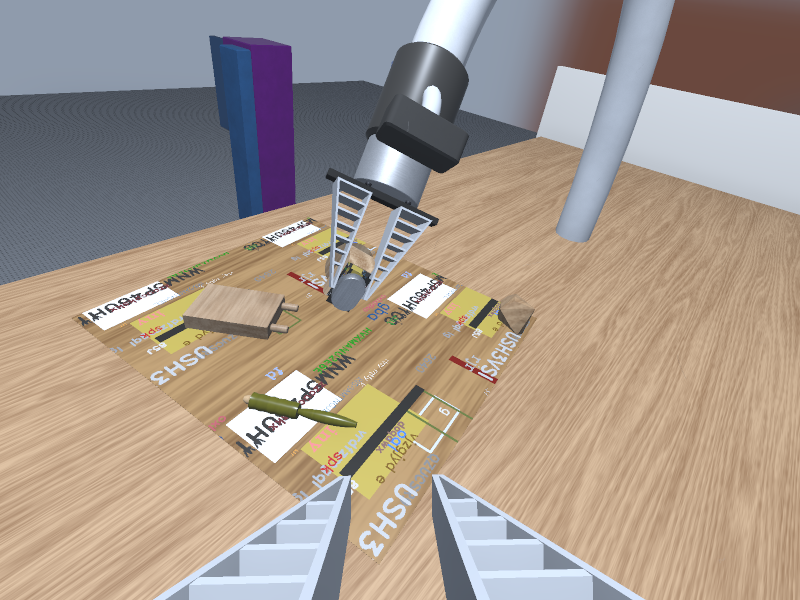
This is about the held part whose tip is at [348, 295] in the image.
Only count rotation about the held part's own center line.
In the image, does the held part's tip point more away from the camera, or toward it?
toward

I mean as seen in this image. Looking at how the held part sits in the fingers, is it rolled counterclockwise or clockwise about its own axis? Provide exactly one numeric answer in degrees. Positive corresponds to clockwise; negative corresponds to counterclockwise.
7

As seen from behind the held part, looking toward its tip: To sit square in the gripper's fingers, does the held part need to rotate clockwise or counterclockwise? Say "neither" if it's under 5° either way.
clockwise
